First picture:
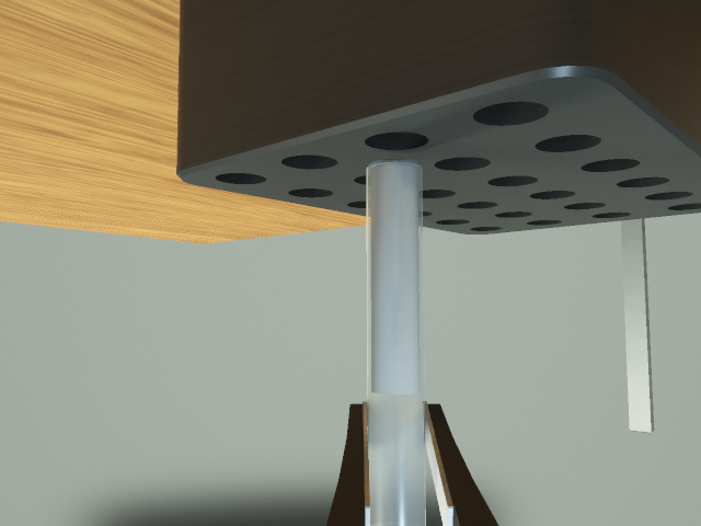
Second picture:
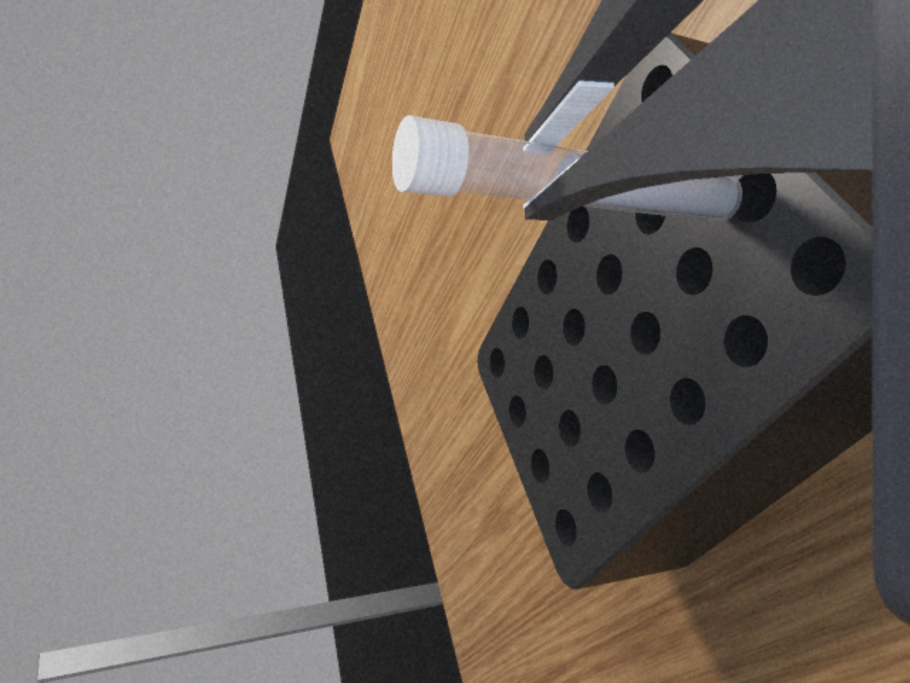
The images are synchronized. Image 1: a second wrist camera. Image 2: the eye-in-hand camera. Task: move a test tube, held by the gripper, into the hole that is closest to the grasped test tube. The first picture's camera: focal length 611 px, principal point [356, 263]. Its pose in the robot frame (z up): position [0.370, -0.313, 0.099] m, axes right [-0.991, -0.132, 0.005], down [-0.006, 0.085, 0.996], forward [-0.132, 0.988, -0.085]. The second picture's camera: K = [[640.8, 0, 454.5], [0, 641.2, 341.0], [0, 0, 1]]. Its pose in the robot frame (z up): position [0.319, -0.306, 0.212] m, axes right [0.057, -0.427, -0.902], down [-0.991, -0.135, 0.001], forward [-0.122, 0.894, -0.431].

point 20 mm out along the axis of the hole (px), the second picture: [701, 188]
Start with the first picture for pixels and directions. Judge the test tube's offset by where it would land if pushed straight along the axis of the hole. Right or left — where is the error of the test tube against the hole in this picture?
Left
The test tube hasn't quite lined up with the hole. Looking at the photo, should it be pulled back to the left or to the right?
It should be pulled back to the right.
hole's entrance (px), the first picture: [396, 141]
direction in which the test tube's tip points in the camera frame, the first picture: [0.00, -1.00, 0.09]
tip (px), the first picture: [394, 164]
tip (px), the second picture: [724, 198]
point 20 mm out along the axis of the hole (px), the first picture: [397, 226]
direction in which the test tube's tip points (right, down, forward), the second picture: [0.90, 0.00, 0.43]
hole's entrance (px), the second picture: [753, 195]
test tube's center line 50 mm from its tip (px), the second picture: [583, 178]
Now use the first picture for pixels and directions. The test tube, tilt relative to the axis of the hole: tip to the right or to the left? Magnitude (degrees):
0°
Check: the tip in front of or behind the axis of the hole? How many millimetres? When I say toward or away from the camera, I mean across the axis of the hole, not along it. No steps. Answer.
behind, 6 mm
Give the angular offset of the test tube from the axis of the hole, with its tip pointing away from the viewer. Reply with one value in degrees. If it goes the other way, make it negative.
0
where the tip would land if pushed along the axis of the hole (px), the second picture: [734, 199]
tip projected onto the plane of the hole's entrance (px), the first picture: [394, 149]
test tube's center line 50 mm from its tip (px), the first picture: [395, 371]
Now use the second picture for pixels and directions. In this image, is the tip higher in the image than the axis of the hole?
no
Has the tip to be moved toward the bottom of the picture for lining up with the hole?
no
